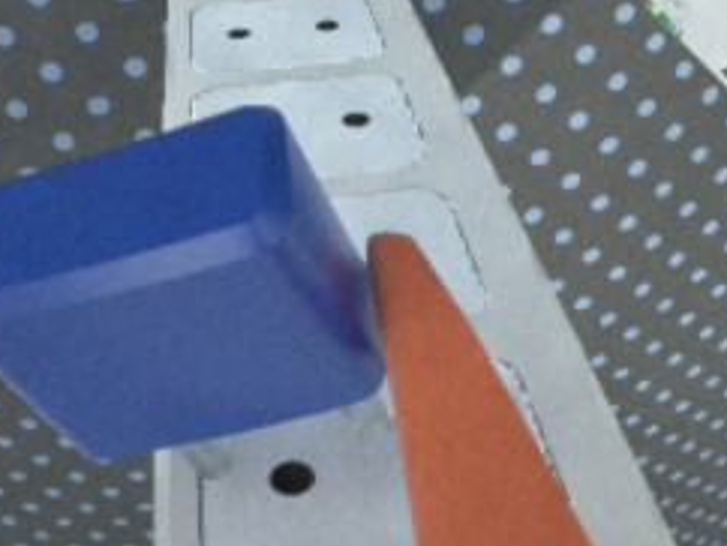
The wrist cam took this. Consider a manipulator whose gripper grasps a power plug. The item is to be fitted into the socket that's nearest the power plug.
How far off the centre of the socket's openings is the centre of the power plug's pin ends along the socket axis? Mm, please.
3.9 mm

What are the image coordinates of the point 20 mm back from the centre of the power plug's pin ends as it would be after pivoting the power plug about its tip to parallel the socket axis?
(289, 333)

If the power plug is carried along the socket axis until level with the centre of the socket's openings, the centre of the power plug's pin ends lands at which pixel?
(296, 467)

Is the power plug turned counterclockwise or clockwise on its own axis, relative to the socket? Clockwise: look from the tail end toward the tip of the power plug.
clockwise

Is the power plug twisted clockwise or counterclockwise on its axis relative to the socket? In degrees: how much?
3.4 degrees clockwise

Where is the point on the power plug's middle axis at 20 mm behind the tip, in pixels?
(221, 360)

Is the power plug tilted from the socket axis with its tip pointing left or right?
right

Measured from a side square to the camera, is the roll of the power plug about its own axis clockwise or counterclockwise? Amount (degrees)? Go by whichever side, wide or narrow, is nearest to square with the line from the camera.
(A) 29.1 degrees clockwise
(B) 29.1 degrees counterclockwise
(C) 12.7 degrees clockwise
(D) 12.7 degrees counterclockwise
A

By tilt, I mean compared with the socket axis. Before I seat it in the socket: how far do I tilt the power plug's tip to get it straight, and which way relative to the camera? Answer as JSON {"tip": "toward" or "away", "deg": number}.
{"tip": "toward", "deg": 7.9}

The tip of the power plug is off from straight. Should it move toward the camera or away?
toward

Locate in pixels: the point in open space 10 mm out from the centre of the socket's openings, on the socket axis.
(377, 417)

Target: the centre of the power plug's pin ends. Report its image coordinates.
(295, 448)

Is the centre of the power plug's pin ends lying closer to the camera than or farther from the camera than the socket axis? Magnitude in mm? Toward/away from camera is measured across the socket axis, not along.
0.4 mm farther
